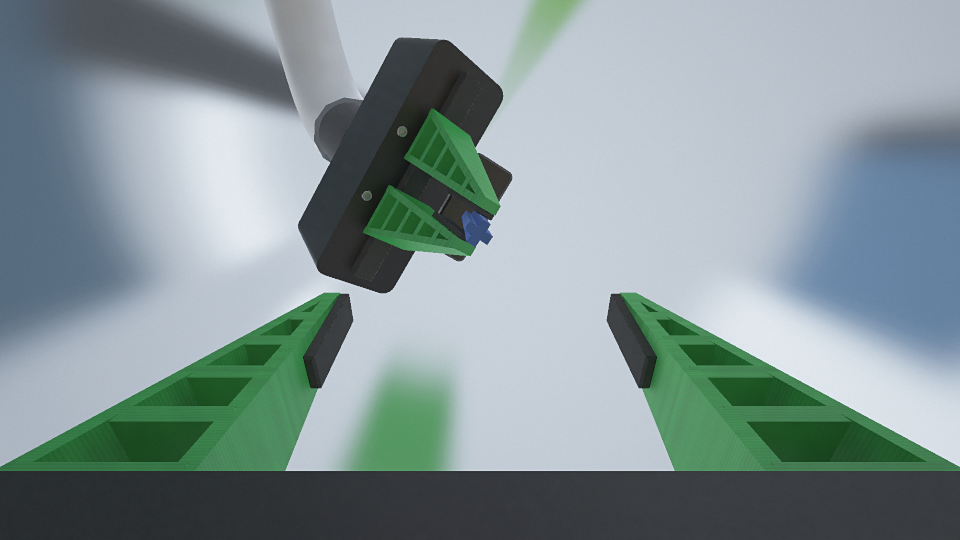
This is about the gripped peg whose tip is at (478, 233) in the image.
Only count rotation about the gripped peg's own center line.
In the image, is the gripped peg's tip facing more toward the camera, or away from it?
toward
